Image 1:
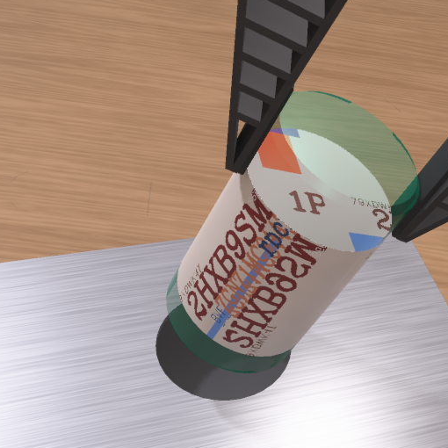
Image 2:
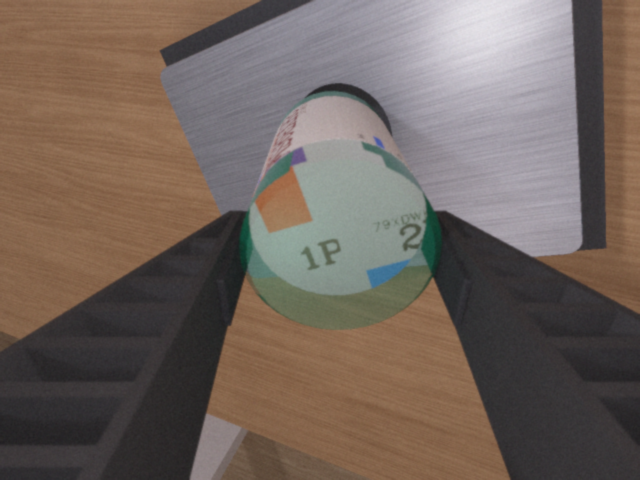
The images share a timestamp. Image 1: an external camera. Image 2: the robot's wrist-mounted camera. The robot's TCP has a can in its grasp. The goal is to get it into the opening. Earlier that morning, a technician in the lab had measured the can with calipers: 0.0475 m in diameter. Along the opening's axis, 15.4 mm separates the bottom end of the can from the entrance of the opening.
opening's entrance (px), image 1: (224, 342)
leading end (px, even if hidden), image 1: (230, 316)
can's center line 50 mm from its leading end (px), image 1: (295, 224)
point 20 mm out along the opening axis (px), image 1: (226, 307)
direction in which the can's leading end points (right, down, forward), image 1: [-0.48, 0.62, 0.63]
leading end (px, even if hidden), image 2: (331, 150)
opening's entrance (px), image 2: (339, 140)
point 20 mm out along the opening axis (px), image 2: (324, 152)
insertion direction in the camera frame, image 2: [0.35, -0.48, 0.80]
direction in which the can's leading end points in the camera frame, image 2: [0.00, -0.51, 0.86]
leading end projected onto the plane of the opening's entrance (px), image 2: (342, 140)
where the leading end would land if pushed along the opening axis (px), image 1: (228, 343)
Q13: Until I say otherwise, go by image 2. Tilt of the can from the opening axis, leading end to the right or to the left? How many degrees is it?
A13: left, 20.8°
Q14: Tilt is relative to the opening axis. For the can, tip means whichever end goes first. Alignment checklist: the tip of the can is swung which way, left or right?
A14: left
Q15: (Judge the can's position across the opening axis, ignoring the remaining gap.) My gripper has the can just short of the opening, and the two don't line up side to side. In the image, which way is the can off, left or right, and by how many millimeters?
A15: Right, 1.4 mm
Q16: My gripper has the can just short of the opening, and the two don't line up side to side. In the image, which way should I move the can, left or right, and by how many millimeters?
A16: Left, 1.4 mm
